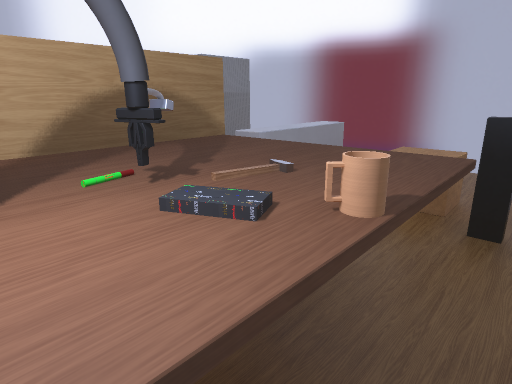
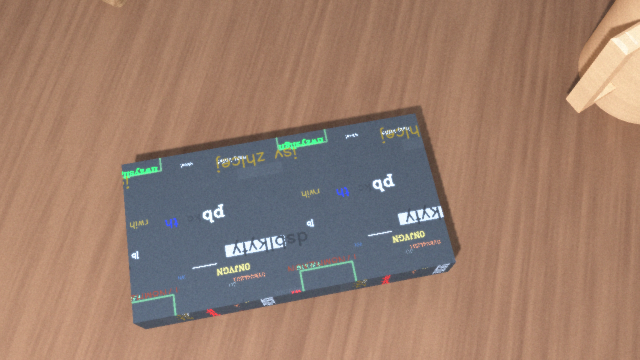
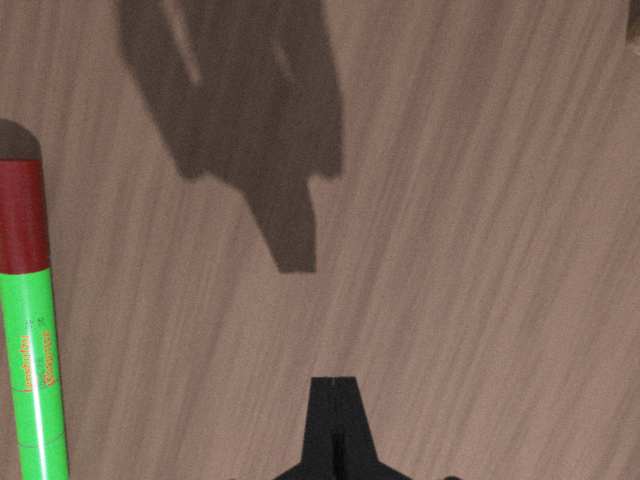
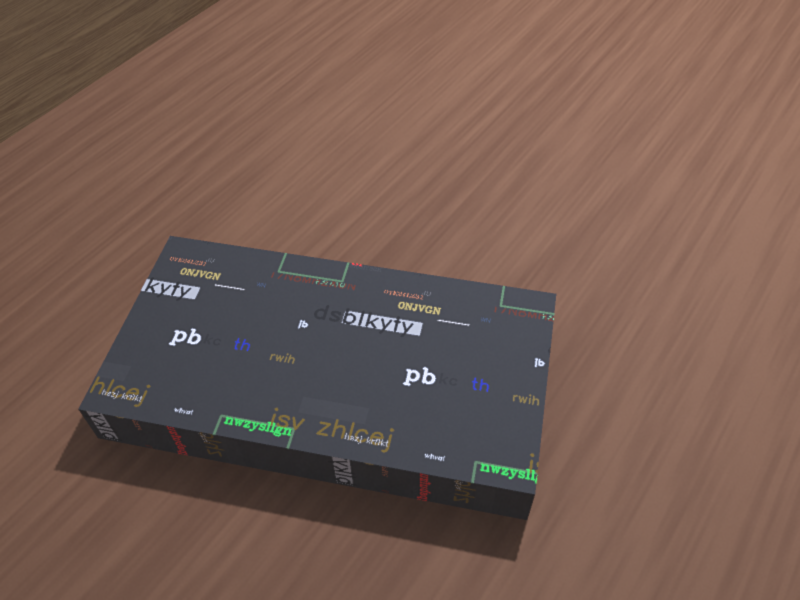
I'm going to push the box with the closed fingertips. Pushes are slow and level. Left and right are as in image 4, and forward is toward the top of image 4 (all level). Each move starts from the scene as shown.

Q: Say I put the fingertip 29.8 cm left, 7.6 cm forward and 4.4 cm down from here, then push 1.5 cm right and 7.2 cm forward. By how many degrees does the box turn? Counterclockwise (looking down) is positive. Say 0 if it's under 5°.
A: -22

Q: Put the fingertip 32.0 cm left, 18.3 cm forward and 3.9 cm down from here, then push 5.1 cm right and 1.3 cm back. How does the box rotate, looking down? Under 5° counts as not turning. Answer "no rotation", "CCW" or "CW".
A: no rotation

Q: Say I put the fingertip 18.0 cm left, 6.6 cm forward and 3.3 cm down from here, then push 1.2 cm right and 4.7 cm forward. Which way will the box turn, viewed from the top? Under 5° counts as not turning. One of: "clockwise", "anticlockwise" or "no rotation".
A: anticlockwise

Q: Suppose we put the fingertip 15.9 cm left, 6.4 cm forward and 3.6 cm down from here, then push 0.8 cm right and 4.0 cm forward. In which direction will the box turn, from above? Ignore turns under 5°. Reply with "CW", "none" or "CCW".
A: CCW

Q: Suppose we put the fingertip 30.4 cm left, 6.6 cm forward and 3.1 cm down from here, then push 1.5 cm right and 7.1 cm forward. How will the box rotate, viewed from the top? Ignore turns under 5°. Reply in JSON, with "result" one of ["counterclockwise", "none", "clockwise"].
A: {"result": "clockwise"}

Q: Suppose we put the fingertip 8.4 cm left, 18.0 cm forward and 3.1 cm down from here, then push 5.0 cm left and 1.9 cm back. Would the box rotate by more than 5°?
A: Yes.
